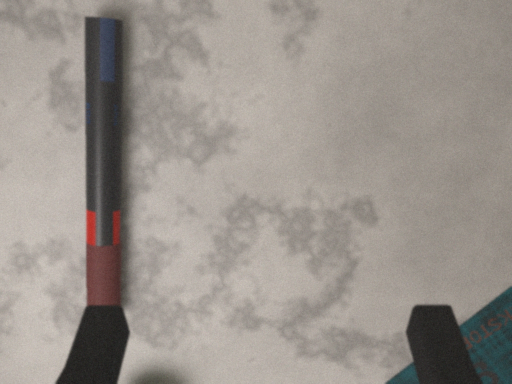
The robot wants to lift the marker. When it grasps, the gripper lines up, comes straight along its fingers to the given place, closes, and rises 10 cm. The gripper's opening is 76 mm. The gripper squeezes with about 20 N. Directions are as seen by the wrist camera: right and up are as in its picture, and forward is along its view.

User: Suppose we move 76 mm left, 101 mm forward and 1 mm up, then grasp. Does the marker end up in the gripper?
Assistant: Yes

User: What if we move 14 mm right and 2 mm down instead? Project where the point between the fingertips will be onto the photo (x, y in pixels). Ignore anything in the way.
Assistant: (318, 325)
